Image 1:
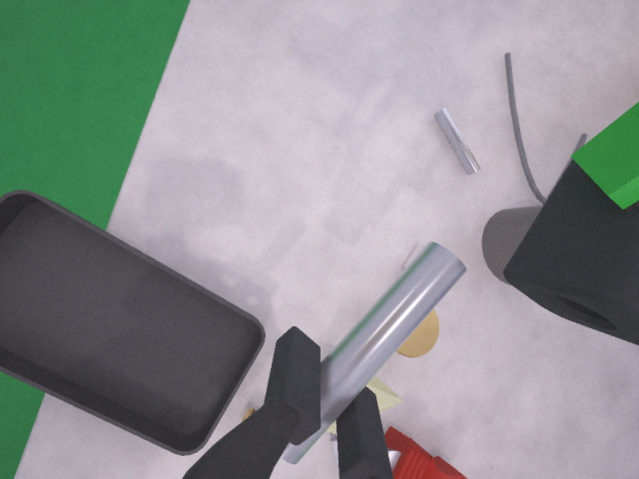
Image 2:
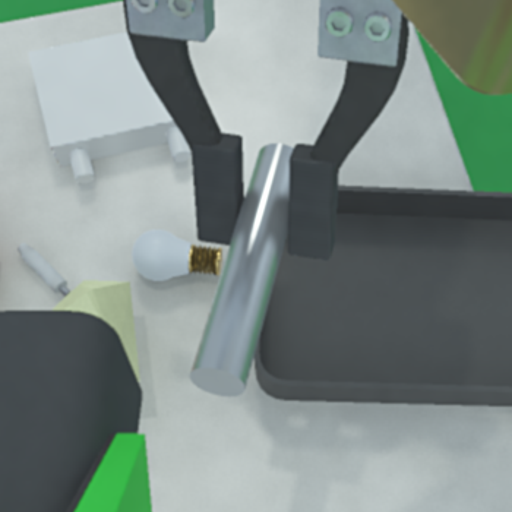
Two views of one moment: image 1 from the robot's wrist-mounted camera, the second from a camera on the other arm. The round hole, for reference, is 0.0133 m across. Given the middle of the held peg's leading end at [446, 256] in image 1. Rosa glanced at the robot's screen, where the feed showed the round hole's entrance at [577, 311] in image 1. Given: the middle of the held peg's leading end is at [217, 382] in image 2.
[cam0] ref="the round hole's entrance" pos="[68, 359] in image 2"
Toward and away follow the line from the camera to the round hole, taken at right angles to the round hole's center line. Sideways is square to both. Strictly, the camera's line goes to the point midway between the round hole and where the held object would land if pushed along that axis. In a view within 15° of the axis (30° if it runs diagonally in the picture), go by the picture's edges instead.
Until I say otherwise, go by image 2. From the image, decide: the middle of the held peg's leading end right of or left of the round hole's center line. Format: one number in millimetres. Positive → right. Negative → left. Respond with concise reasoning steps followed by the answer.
Tip at [217, 382], round hole at [68, 359]
Gap along the axis ≈ 4.3 mm
Pushed straight in, it lands at [216, 399]
Its miss has a component of 151.4 px right
Scale that way ≈ 4.75 px/mm
Offset = 151.4 / 4.75 = 31.9 mm
So: 31.9

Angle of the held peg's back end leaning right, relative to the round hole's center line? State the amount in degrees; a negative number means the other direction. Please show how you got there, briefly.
Tip at [217, 382]
50 mm back along its center line: [266, 214]
If it were straight, that would be at [230, 211]
The difference has a component of 34.8 px right
At about 3.93 px/mm, that's 34.8 / 3.93 = 8.9 mm
Its back end leans asin(8.9 / 50) = 10° that way, so its tip points left
So: 10

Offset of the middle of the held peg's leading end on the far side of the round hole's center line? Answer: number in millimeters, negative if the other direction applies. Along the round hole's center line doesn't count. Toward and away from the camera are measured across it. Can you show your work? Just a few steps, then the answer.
Image 2: tip at [217, 382], round hole at [68, 359]
Image 1: tip at [446, 256], round hole at [577, 311]
Let g be the gap along the axis, d the offset away from image 2's camera, and s the offset to the right in image 2
s ≈ 31.8 mm
In image 2 it looks 0.4 mm out along the axis: 0.88 g - 0.48 d + 0.05 s = 0.4
In image 1 it looks 2.0 mm out along the axis: 0.98 g + 0.16 d - 0.12 s = 2.0
Solving: g = 4.3 mm, d = 10.3 mm
So: 10.3
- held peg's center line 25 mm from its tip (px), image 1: [388, 322]
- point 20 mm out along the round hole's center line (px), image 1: [536, 378]
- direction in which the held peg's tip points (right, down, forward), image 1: [0.68, -0.73, 0.07]
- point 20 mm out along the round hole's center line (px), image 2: [82, 280]
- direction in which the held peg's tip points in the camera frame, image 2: [-0.18, 0.85, -0.49]
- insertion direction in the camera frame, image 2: [0.00, 0.87, -0.49]
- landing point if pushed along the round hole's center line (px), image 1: [454, 244]
